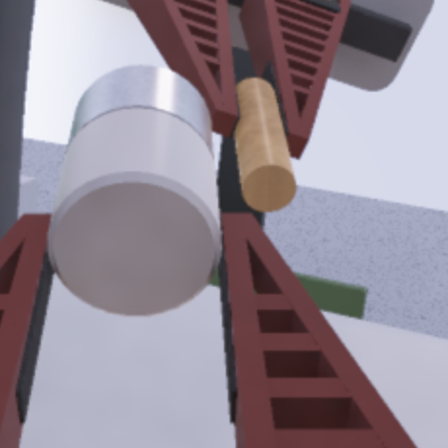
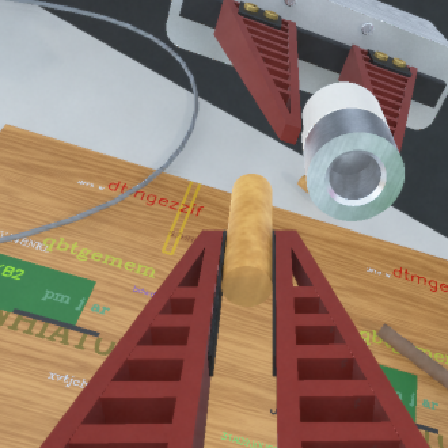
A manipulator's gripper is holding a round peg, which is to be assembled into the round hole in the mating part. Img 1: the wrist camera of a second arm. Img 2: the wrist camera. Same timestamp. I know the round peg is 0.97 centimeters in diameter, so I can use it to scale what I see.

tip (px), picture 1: (269, 188)
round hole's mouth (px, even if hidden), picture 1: (142, 130)
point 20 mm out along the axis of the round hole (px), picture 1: (145, 84)
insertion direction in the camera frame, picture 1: [0.00, 0.56, -0.83]
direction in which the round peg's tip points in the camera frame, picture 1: [0.00, 0.56, -0.83]
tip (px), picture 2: (252, 191)
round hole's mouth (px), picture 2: (355, 178)
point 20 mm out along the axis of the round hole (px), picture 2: (366, 220)
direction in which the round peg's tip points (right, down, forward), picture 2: [-0.02, -0.57, 0.82]
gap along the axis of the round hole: 0.1 mm
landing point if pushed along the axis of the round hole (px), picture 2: (252, 191)
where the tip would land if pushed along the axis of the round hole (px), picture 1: (269, 189)
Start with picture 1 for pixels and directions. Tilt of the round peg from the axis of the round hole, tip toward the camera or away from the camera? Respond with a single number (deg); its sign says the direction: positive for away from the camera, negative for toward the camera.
0
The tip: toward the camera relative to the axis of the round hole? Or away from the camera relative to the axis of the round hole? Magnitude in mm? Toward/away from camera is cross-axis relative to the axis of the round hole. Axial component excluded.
away, 13.4 mm
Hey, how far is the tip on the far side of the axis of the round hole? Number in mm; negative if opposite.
13.4
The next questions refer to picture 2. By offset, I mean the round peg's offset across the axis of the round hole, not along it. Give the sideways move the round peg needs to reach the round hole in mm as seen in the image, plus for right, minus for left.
+25.2 mm
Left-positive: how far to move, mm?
-25.2 mm
